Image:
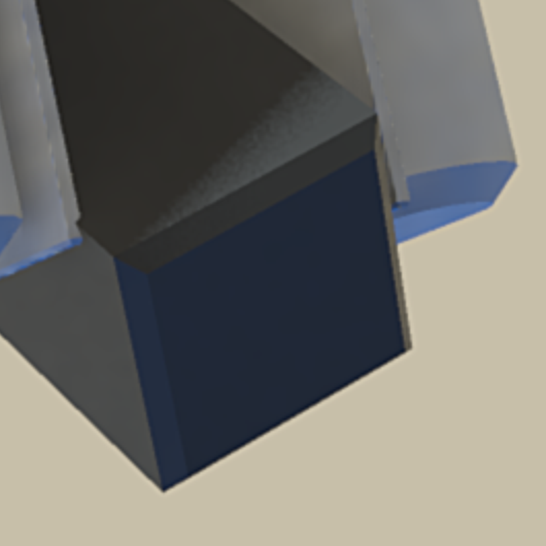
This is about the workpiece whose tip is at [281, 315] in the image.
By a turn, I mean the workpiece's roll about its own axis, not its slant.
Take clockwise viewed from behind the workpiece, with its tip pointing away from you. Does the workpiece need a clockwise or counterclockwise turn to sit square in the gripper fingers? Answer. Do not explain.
Counterclockwise
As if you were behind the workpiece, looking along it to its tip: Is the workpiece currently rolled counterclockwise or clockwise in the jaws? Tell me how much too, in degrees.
Clockwise, 25 degrees
